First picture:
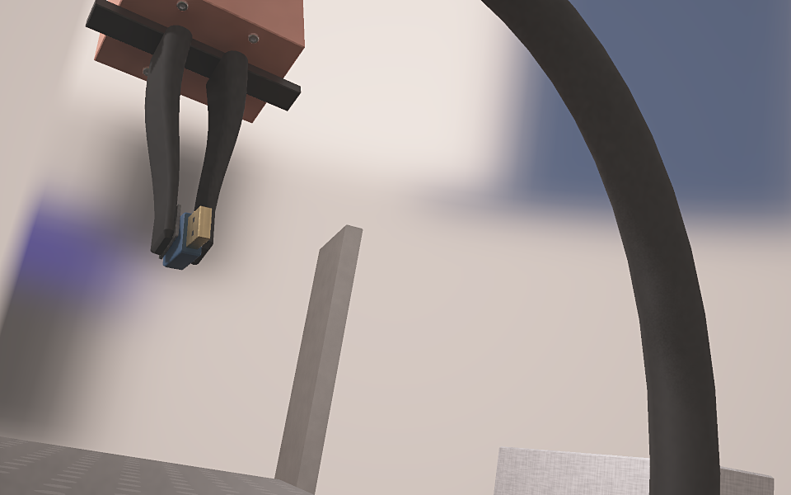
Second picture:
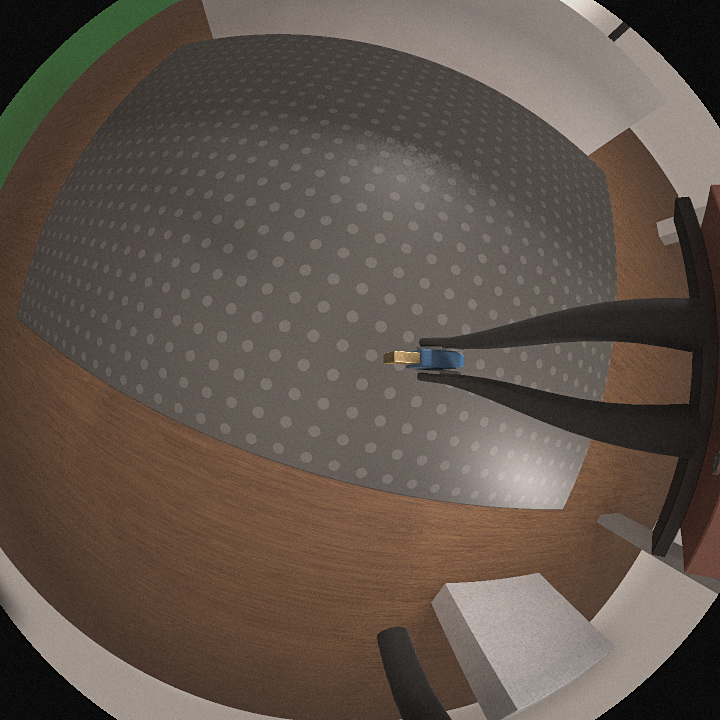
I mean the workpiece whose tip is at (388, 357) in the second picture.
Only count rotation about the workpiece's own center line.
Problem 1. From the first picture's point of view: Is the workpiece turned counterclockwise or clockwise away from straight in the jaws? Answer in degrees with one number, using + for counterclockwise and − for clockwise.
6

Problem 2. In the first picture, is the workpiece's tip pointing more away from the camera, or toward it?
Toward
